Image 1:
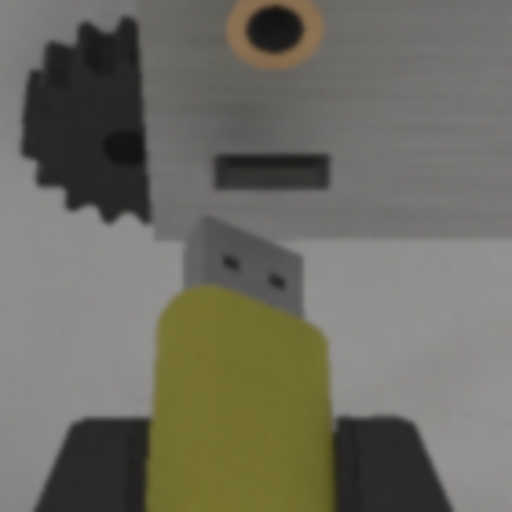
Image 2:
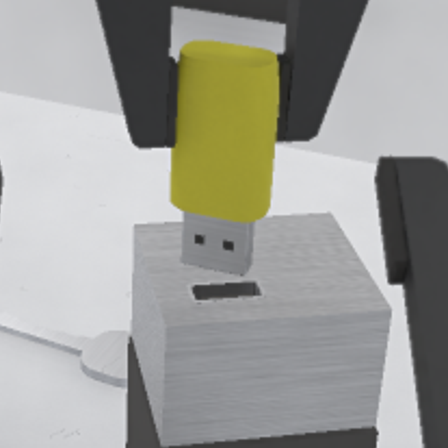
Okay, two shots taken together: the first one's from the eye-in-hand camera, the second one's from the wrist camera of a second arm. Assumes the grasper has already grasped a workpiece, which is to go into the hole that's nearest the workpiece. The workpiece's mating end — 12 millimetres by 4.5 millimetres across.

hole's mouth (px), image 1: (272, 172)
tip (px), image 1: (243, 246)
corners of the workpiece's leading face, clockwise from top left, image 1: (203, 211), (303, 253), (281, 280), (182, 239)
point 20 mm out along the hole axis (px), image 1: (274, 310)
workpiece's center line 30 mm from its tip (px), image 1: (242, 478)
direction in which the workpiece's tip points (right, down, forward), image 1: [0.01, -0.79, 0.62]
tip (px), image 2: (216, 264)
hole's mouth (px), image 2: (226, 290)
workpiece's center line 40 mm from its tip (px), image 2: (228, 53)
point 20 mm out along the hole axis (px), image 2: (232, 194)
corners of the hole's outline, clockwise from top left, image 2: (190, 285), (255, 281), (262, 295), (195, 300)
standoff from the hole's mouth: 7.9 mm
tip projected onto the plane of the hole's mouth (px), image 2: (214, 301)
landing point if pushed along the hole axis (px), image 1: (243, 195)

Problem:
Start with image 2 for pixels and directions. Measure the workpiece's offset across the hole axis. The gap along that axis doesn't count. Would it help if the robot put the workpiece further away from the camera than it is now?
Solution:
Yes

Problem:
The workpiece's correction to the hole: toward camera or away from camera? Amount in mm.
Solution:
Away from camera, 3.9 mm.

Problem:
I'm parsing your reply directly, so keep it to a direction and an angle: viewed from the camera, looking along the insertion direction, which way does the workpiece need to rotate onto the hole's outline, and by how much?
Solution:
counterclockwise 30°

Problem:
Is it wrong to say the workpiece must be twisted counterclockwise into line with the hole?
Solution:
No

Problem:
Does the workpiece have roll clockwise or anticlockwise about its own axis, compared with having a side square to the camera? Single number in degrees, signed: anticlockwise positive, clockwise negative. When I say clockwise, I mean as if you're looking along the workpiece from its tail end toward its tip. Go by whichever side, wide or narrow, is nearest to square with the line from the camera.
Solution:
-16

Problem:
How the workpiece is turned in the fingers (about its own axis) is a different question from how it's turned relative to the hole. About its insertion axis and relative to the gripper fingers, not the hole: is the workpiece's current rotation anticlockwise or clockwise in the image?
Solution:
clockwise
